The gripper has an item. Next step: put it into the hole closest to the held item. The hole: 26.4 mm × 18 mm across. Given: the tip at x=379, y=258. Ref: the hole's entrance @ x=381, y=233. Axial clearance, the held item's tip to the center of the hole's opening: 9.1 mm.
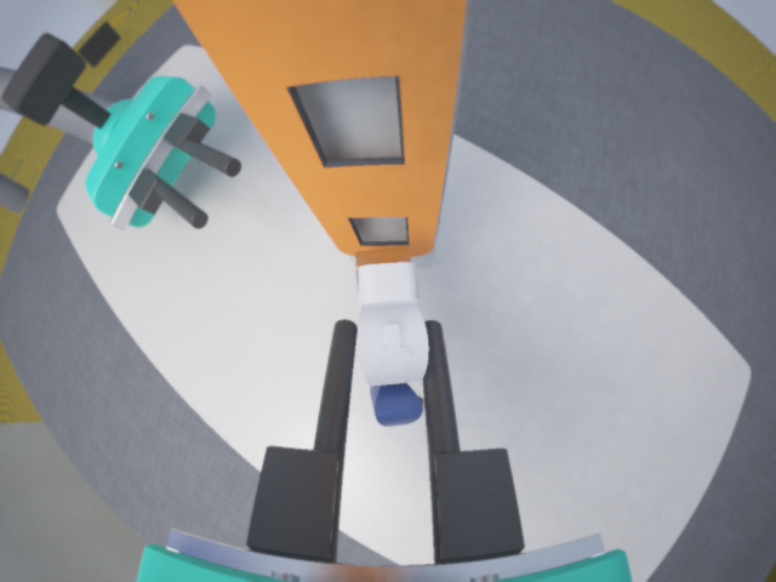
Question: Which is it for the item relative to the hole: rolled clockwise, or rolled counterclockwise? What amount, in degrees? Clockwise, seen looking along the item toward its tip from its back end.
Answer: Clockwise, 10 degrees

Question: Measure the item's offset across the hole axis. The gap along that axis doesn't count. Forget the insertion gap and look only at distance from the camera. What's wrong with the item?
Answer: Too far from the camera.

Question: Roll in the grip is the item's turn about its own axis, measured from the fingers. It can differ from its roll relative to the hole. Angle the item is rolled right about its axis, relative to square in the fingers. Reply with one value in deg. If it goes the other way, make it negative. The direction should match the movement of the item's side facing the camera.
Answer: 5

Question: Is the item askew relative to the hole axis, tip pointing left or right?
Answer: Left

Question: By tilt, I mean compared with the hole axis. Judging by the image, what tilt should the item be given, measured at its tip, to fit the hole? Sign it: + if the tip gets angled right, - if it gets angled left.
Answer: 6°

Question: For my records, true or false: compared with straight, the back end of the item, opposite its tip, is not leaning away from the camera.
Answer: False

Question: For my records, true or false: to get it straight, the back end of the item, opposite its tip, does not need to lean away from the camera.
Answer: True

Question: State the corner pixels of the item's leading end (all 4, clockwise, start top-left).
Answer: x=356, y=251, x=408, y=248, x=398, y=264, x=356, y=267

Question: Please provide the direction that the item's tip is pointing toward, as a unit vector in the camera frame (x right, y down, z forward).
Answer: [-0.09, -0.99, 0.12]

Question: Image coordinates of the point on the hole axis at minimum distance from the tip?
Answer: x=380, y=256

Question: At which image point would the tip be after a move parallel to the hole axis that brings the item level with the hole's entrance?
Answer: x=380, y=234
